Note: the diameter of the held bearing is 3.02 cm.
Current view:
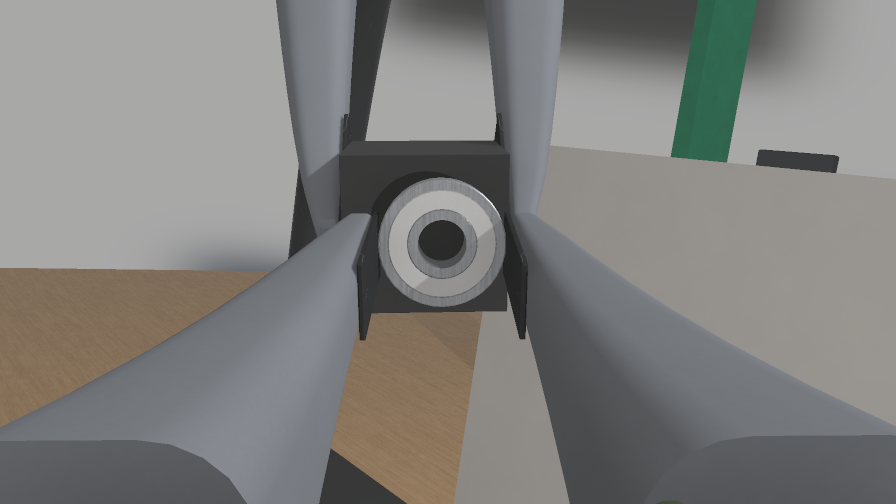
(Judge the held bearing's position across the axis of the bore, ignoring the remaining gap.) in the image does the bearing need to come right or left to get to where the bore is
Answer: left
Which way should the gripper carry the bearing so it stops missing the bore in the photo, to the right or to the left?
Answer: It should carry it to the left.
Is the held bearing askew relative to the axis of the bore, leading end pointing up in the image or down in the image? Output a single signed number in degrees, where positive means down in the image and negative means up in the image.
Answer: 5
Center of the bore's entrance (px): [426, 229]
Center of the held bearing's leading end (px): [441, 238]
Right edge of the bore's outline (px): [485, 229]
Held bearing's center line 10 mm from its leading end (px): [442, 243]
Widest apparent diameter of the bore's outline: 117 px
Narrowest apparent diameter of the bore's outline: 114 px
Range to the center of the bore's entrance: 19.4 cm
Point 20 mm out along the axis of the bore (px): [427, 247]
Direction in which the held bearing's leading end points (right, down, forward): [-0.03, -0.15, 0.99]
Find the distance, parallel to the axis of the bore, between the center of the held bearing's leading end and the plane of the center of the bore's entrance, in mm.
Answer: Can't tell exactly from nearly end-on: probably 0 to 15 mm. A side view would settle it.
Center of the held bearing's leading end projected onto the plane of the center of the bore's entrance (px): [439, 229]
